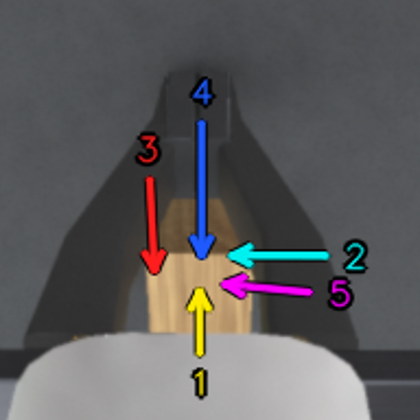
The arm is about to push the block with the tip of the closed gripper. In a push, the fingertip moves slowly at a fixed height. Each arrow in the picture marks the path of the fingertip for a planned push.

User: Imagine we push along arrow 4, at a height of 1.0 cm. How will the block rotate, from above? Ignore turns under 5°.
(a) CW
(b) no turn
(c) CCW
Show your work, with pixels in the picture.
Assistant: The push goes from (201, 123) to (201, 255).
In the picture, it goes mostly down.
The center of mass is at (200, 270).
The push's line passes through the center of mass.
Pushing down, through the center of mass, slides it with almost no turn.
Answer: b
